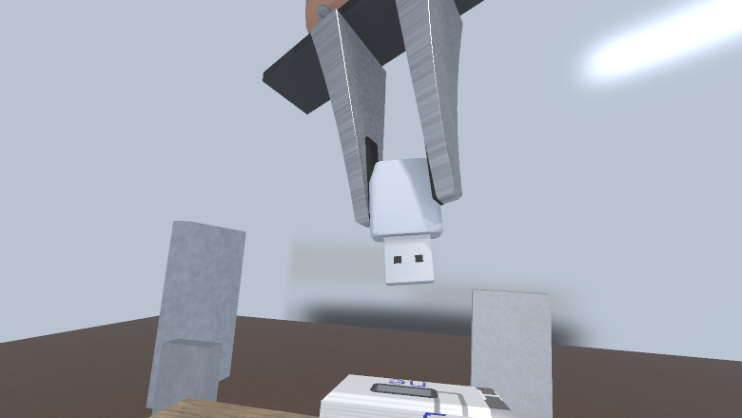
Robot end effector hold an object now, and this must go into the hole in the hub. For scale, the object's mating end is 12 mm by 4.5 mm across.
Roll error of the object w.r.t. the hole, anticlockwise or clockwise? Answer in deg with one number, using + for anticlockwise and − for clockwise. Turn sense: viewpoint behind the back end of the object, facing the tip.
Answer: 2

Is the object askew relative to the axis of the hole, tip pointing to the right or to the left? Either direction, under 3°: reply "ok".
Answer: right

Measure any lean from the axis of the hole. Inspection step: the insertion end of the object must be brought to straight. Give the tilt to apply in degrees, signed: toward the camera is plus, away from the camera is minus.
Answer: -2°

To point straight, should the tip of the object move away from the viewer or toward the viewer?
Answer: away

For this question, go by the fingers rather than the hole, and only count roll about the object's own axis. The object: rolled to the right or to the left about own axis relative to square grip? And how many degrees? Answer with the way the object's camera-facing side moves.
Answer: 29° right

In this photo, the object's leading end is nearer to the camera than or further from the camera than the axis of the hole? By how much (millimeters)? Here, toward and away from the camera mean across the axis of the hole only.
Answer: 2 mm further

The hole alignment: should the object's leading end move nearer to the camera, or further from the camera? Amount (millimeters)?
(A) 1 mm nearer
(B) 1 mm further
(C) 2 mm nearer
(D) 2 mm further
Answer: C

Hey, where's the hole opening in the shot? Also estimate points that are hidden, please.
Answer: [403, 390]

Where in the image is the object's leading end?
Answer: [409, 283]

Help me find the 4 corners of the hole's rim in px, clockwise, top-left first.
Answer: [377, 384], [431, 390], [432, 396], [374, 390]

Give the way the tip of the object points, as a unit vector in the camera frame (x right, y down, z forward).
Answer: [0.05, 0.95, -0.30]

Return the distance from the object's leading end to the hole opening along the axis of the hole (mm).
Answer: 23

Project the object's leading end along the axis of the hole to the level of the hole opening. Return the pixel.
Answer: [404, 387]

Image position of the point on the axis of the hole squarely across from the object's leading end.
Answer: [409, 282]
